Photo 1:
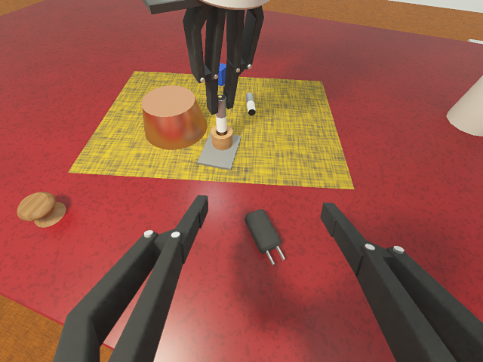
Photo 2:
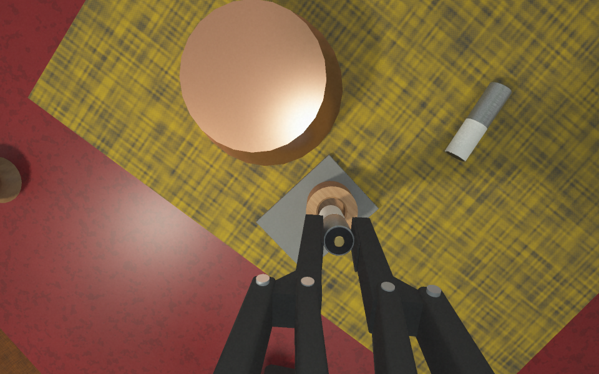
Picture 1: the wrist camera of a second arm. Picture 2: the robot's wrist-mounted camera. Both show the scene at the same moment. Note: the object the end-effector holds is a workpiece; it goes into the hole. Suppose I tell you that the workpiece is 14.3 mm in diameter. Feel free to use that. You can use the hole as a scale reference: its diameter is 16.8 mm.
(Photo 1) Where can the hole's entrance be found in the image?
[221, 131]

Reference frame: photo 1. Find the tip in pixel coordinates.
[221, 129]

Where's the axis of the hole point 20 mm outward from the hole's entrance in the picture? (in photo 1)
[221, 120]

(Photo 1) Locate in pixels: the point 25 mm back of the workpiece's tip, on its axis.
[221, 114]

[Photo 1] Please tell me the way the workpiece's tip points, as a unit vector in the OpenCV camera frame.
[-0.04, 0.60, 0.80]

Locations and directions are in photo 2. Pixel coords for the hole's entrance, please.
[331, 211]

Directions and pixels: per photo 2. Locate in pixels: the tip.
[330, 216]

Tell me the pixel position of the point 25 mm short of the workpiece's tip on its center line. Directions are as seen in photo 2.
[334, 227]

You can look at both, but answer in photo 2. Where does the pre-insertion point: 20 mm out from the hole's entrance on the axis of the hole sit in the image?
[333, 220]

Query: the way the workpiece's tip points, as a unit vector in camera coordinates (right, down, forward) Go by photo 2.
[0.01, -0.14, 0.99]

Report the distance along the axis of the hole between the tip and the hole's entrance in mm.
5.3 mm

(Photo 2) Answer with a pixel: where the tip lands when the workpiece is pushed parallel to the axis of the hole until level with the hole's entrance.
[330, 214]

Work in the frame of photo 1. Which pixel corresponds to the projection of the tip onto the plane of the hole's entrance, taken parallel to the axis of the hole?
[221, 132]

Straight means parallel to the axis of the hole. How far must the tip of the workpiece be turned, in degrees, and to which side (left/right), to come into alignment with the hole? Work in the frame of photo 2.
2 degrees, right

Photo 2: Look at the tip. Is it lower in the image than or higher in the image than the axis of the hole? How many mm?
1.7 mm lower

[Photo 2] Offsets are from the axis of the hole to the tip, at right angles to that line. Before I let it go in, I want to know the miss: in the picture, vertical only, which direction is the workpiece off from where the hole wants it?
Down

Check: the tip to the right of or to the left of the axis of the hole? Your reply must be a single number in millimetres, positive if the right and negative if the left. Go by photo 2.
-0.9

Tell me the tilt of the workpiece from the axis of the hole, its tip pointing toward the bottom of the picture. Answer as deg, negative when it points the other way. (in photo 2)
2

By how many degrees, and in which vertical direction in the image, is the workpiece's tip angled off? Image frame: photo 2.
2° down

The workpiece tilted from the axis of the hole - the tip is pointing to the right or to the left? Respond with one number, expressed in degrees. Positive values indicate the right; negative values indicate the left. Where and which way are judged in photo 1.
-1
